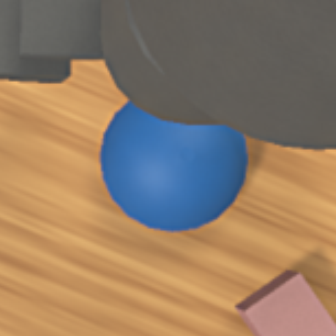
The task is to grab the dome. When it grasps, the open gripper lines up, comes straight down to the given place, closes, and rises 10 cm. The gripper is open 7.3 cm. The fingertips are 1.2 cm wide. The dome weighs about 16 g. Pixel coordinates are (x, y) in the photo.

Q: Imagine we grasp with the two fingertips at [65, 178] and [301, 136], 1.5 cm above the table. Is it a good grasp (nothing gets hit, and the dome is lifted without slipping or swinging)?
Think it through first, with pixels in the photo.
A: Way in: clear.
The fingers overlap it by 0.9 cm from their tips.
They meet a corner or a slope.
That's too steep for friction to hold.
Answer: No.
